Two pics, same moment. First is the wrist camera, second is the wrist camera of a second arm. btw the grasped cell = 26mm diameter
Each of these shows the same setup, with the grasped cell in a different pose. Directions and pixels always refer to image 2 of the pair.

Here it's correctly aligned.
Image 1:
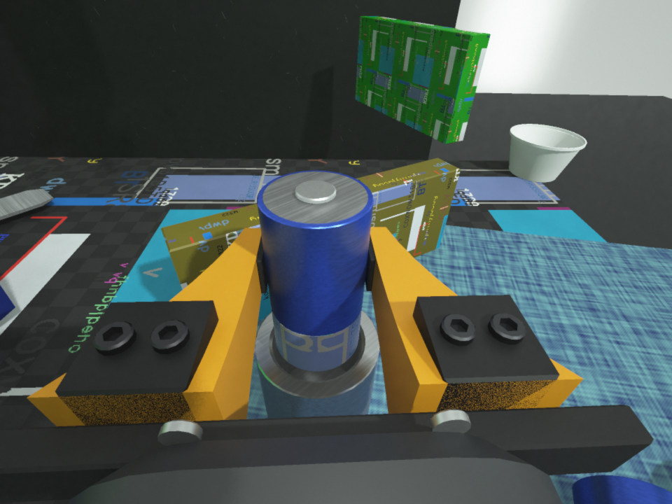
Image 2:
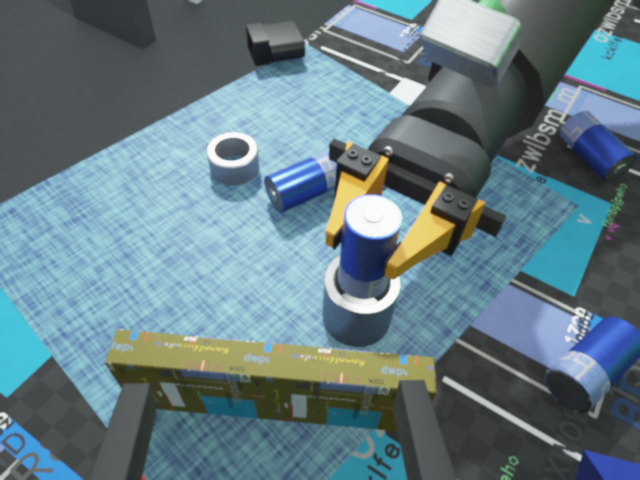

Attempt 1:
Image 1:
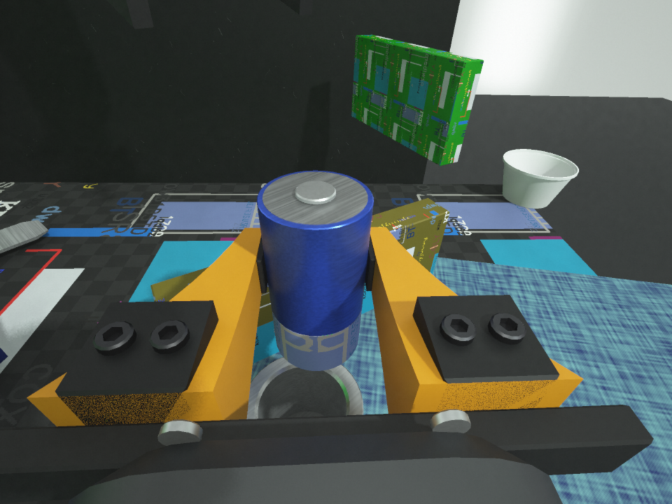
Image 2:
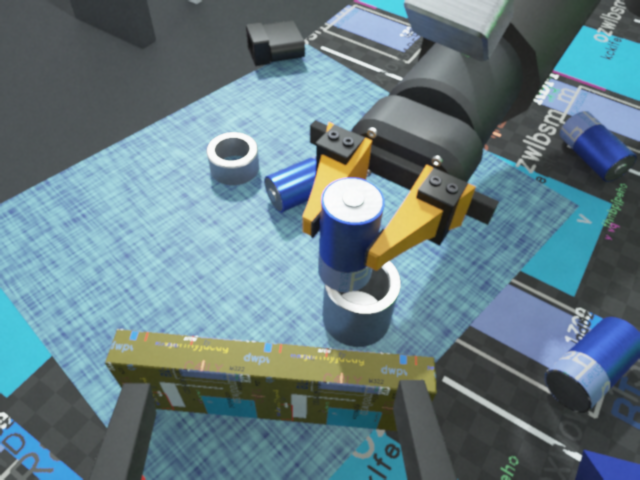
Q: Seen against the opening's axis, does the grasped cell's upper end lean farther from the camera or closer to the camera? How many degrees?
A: 0°

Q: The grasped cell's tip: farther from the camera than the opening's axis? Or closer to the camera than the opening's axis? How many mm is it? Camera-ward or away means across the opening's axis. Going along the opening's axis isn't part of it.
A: 9.0 mm closer

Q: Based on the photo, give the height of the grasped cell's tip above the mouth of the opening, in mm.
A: 19.7
